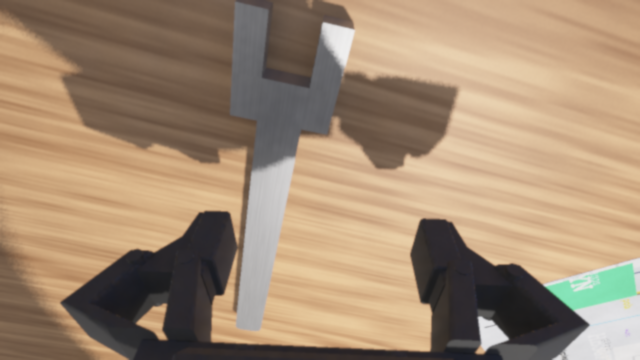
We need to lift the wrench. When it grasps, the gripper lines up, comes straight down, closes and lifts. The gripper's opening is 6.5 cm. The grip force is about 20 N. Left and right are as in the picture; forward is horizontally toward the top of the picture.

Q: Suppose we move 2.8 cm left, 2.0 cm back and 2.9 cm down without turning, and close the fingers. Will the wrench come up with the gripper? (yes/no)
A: yes

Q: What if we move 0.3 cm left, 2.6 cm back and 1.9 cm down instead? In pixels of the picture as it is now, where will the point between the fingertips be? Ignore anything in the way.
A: (317, 240)
